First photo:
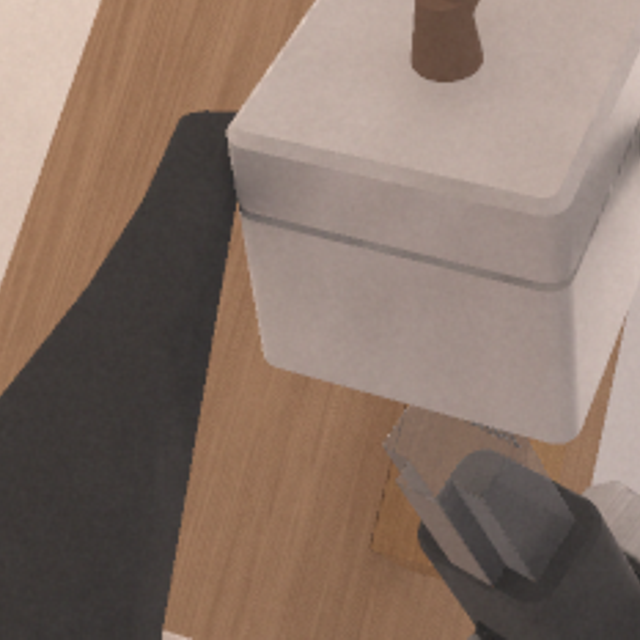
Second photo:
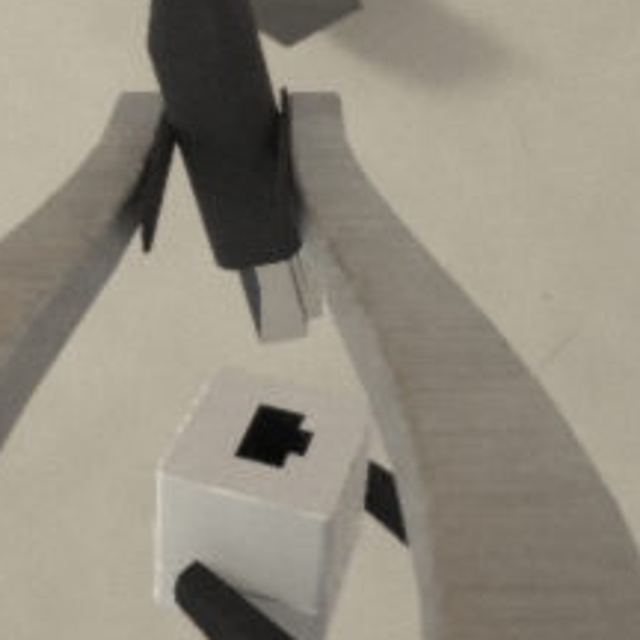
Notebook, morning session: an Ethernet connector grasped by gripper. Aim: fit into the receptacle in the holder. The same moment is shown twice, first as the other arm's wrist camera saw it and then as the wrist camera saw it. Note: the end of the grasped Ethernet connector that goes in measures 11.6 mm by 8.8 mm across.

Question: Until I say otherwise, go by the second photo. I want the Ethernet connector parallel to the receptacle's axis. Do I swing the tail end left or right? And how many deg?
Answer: right, 15°

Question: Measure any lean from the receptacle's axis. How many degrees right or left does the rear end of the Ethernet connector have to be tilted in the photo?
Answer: 15° right.

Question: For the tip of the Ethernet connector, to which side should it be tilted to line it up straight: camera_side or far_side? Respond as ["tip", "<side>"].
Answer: ["tip", "camera_side"]

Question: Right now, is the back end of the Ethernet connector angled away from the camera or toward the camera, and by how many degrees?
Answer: Toward the camera, 9 degrees

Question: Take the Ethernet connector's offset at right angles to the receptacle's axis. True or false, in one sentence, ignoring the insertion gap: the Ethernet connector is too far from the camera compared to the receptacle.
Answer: True, it is too far from the camera.

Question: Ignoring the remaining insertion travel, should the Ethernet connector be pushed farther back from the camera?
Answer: No.

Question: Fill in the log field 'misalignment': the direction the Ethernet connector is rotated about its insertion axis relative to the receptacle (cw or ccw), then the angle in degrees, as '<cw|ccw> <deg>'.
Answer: ccw 17
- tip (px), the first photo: (451, 438)
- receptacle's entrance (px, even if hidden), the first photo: (466, 289)
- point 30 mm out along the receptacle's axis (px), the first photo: (487, 528)
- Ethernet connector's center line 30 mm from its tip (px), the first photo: (555, 601)
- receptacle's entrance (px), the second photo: (270, 434)
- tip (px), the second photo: (284, 312)
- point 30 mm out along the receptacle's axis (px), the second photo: (282, 253)
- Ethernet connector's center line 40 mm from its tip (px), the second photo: (213, 70)
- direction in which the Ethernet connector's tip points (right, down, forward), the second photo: [0.21, 0.85, 0.48]
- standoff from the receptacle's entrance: 1.90 cm
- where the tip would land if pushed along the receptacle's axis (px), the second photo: (276, 423)
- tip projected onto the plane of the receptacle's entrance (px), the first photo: (436, 282)
